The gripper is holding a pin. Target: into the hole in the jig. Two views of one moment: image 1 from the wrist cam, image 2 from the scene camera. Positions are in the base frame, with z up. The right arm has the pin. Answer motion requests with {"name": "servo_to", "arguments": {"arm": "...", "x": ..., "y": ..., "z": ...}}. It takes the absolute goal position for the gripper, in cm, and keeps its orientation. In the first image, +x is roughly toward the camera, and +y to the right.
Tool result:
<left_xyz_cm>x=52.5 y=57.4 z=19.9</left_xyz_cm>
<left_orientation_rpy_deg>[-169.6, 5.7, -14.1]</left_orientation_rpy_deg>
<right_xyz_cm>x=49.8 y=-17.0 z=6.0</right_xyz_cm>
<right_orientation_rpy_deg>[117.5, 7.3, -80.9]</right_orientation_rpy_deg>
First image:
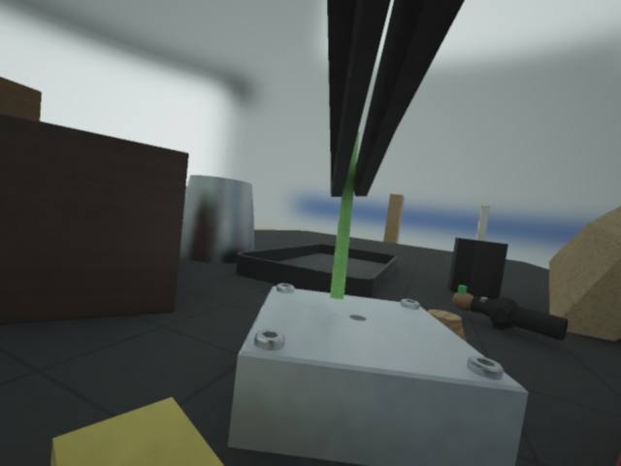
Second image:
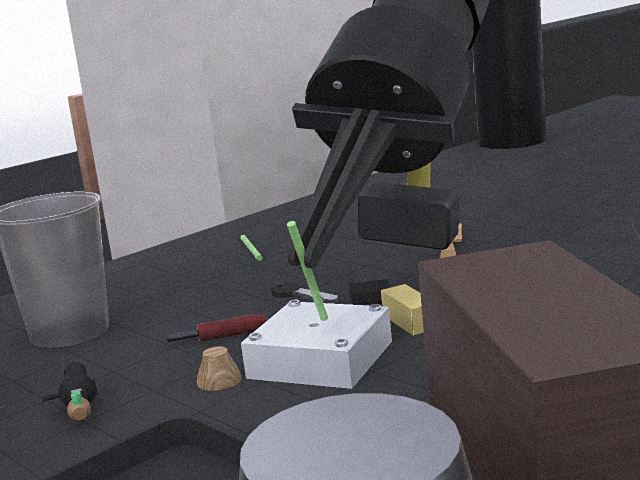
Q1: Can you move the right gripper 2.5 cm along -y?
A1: {"name": "servo_to", "arguments": {"arm": "right", "x": 49.8, "y": -19.5, "z": 6.0}}
